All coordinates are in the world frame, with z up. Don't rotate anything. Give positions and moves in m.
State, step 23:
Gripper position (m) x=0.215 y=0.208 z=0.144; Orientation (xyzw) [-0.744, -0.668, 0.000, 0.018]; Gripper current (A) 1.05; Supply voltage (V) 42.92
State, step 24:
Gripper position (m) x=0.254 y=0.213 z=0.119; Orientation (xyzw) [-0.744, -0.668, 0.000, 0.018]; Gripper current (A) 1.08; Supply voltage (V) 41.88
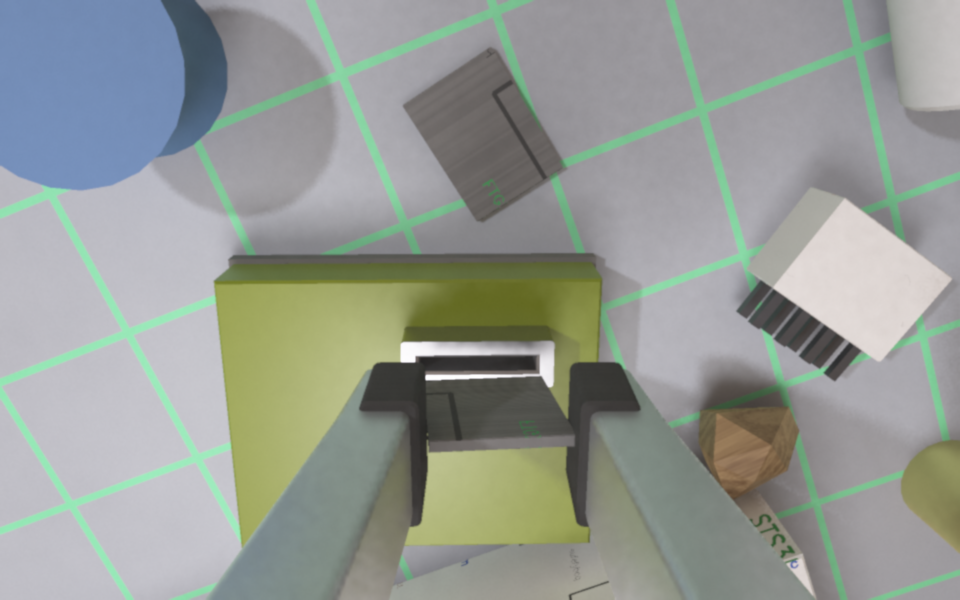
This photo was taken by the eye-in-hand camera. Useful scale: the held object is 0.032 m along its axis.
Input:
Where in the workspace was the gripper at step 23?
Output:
x=0.215 y=0.208 z=0.144

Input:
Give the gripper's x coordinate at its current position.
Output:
0.254

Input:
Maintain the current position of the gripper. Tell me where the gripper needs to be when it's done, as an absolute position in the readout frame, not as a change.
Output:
x=0.254 y=0.213 z=0.119
